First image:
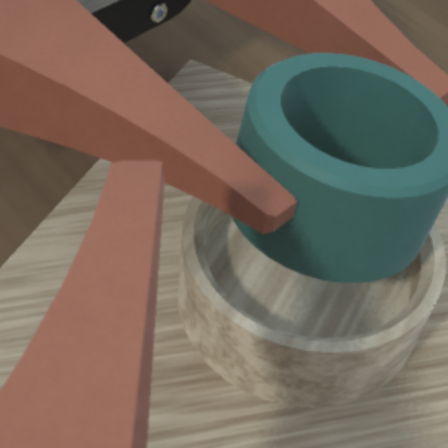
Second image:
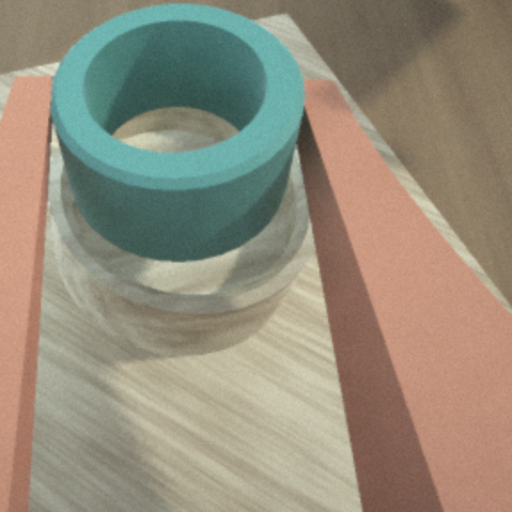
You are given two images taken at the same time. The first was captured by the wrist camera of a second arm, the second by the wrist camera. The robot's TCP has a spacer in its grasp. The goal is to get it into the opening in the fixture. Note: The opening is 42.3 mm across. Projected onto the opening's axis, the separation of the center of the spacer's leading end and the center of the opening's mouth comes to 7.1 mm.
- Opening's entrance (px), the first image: [314, 238]
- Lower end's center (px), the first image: [325, 205]
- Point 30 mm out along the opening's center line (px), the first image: [345, 121]
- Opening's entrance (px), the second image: [183, 183]
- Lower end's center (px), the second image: [175, 164]
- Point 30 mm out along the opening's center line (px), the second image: [207, 70]
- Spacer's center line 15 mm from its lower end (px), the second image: [173, 108]
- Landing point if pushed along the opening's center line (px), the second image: [171, 187]
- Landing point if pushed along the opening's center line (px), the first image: [318, 230]
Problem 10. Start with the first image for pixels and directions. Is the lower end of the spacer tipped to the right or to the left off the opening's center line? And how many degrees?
4 degrees left
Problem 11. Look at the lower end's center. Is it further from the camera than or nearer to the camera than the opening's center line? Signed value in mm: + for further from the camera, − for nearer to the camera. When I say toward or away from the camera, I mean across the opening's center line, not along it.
+2
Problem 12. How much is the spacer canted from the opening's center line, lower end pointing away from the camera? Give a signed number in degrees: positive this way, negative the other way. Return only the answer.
-6
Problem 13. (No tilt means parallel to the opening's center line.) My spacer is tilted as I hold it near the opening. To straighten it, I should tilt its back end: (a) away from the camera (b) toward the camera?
b
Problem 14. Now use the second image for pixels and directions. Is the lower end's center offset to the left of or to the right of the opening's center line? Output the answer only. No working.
Left
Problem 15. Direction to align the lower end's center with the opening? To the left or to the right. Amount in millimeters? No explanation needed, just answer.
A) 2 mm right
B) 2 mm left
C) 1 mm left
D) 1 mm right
A
